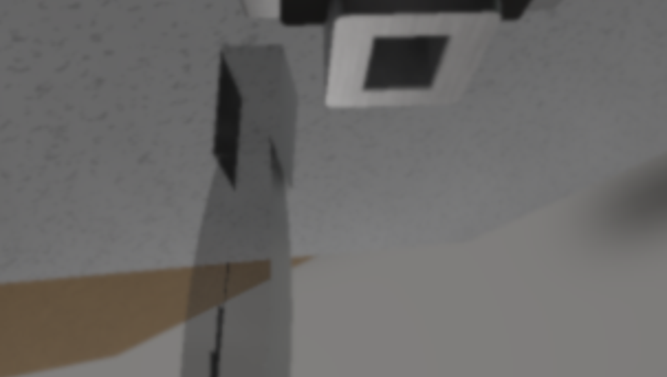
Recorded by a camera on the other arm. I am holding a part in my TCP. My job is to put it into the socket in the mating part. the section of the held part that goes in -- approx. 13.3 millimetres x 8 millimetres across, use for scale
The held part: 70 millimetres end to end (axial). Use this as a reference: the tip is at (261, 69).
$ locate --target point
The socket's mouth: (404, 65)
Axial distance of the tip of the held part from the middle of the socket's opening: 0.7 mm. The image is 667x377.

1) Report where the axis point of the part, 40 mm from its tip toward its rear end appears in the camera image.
(240, 366)

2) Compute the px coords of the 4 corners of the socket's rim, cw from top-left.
(375, 38), (450, 36), (429, 88), (364, 90)

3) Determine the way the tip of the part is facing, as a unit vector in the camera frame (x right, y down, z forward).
[0.07, -0.99, 0.12]

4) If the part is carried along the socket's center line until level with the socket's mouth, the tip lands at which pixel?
(261, 64)

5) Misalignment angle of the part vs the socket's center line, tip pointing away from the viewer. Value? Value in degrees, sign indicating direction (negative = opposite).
1.5

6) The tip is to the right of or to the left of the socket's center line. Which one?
Left

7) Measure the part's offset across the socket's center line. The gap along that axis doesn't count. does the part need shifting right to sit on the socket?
yes

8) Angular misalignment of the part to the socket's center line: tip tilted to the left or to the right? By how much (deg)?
Right, 5.3 deg

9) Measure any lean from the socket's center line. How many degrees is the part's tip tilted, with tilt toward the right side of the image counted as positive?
5.3°

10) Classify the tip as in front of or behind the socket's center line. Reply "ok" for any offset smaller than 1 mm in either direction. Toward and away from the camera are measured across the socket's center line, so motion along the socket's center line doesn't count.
In front

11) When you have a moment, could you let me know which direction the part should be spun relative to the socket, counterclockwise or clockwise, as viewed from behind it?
Clockwise

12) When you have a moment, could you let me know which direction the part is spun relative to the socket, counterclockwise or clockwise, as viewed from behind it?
Counterclockwise
